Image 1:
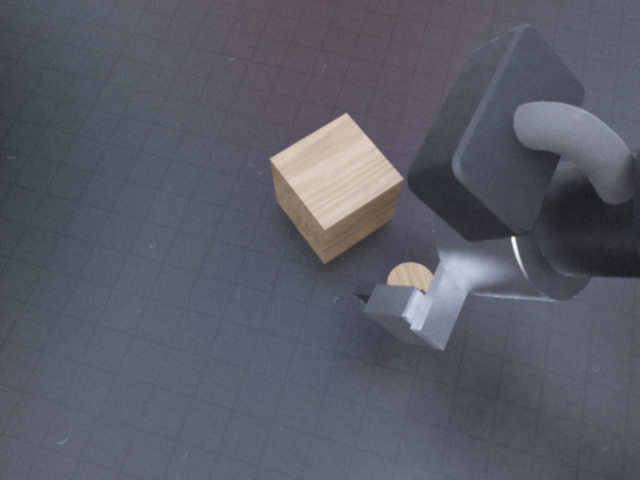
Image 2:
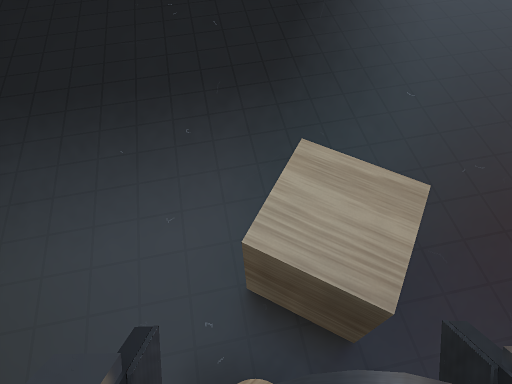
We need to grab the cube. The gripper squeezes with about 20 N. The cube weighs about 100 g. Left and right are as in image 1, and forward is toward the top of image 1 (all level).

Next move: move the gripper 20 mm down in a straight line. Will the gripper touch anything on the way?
No
